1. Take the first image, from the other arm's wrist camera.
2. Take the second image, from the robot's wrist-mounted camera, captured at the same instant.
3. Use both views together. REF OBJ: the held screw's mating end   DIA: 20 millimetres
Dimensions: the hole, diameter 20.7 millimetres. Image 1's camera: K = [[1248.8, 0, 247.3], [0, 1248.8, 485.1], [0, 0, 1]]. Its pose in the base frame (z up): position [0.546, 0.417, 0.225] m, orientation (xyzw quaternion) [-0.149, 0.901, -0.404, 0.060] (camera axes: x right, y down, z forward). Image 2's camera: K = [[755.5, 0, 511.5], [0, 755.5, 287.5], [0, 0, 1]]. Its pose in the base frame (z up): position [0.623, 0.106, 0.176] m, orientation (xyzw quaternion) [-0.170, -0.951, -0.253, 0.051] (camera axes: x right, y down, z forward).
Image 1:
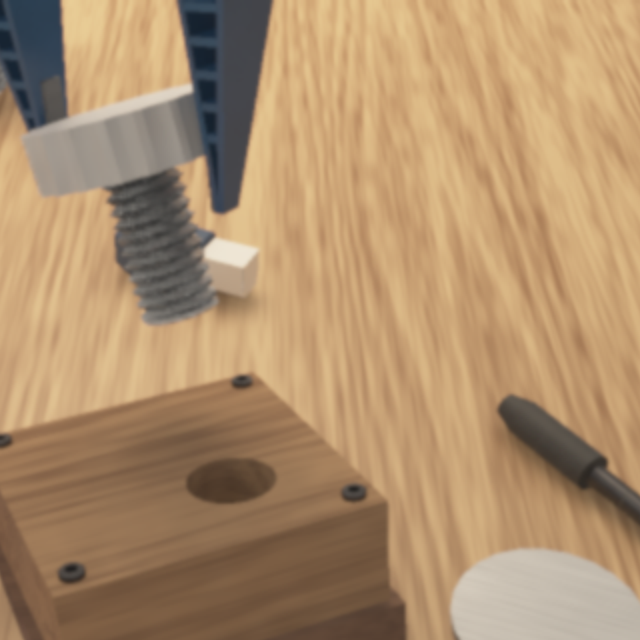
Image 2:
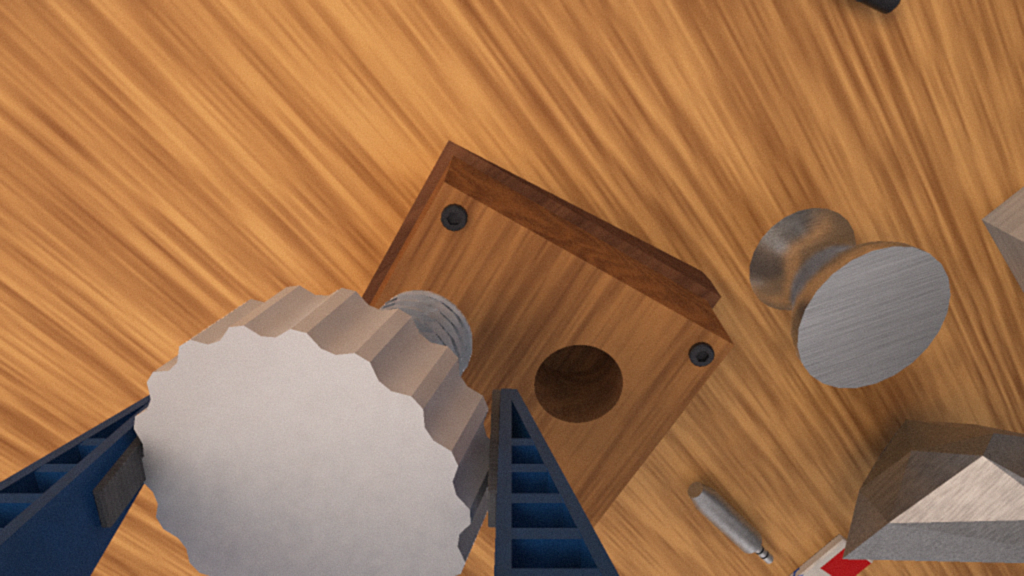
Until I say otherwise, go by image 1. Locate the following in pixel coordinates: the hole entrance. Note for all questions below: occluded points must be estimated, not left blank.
(231, 480)

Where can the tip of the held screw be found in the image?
(181, 312)

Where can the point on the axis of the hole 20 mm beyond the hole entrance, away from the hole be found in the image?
(224, 401)

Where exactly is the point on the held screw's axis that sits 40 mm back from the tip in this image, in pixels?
(133, 149)

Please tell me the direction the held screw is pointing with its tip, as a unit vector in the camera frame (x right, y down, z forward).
[0.26, 0.90, 0.36]

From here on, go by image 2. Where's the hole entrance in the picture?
(578, 384)

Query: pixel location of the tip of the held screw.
(425, 335)

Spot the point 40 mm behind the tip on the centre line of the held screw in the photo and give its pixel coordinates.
(328, 452)

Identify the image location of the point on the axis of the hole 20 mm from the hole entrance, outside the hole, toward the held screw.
(586, 431)

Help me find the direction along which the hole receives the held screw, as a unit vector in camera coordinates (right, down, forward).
[0.00, -0.37, 0.93]

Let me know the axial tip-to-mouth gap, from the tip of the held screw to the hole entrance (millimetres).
25.2 mm

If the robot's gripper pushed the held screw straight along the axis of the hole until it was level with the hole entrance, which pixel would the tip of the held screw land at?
(437, 286)

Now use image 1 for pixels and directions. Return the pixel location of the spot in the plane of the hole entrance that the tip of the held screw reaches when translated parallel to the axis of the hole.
(190, 405)

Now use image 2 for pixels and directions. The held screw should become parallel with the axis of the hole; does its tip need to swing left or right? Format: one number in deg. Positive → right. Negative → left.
-14

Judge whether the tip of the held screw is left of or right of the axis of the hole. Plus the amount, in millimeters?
Left, 32.1 mm

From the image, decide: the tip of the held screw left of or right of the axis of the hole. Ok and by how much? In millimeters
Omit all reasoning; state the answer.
Left, 32.1 mm

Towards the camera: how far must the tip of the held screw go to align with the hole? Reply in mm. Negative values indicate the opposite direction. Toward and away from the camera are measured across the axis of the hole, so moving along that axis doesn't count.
-24.4

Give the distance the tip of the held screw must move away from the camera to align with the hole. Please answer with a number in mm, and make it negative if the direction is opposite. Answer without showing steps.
24.4

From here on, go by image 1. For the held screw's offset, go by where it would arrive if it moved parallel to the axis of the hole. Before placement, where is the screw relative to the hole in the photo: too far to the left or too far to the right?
It's too far to the left.

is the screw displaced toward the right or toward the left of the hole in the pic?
toward the left
